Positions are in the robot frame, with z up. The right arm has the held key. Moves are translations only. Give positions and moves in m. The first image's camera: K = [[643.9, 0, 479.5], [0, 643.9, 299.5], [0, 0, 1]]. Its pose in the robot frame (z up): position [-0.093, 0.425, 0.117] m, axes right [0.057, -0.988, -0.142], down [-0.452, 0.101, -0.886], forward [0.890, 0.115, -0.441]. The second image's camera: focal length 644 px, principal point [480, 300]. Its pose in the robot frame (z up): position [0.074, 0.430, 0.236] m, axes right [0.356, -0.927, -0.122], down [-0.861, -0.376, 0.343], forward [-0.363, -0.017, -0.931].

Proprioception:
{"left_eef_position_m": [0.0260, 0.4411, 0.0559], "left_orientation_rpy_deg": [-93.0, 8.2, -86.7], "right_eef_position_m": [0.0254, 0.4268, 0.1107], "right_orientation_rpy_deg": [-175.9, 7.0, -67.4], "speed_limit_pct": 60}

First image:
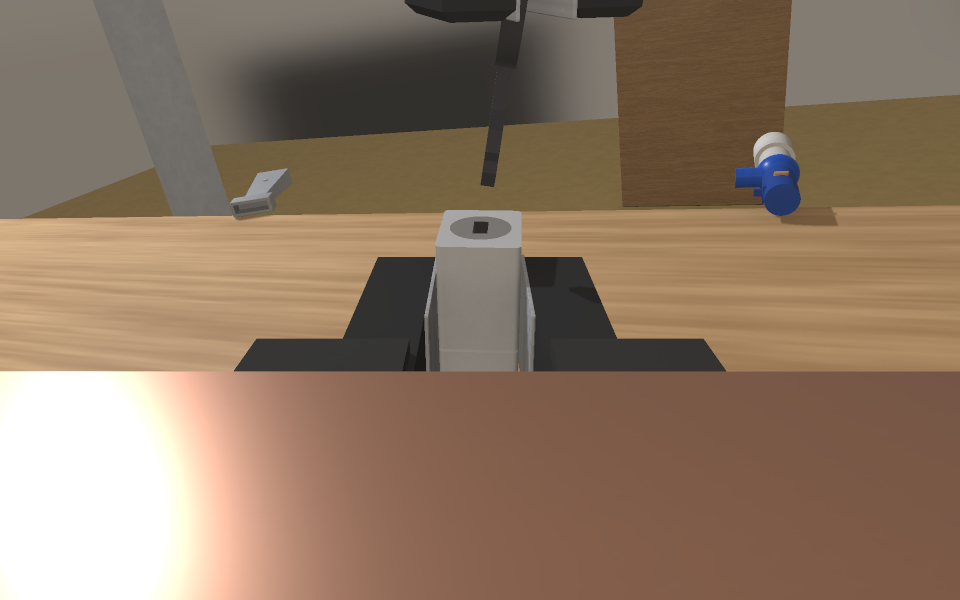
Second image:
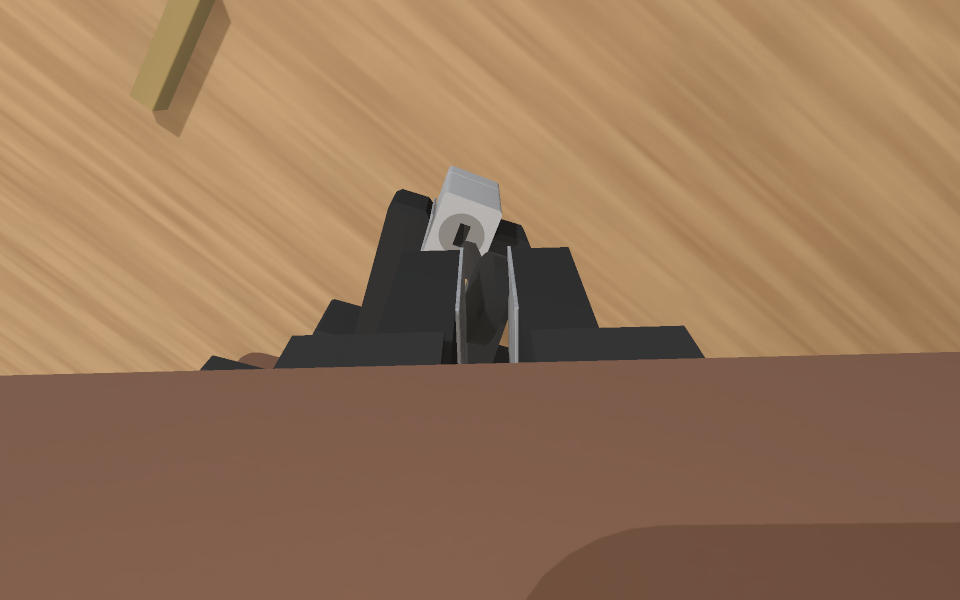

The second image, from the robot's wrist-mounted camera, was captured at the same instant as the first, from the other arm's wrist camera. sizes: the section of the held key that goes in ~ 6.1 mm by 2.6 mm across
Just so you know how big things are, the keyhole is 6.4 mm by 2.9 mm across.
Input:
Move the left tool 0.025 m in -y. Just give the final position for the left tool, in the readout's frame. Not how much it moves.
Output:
[0.0260, 0.4161, 0.0559]
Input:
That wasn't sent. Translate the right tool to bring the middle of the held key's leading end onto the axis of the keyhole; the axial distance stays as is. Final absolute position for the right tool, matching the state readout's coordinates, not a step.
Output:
[0.0256, 0.4281, 0.1109]
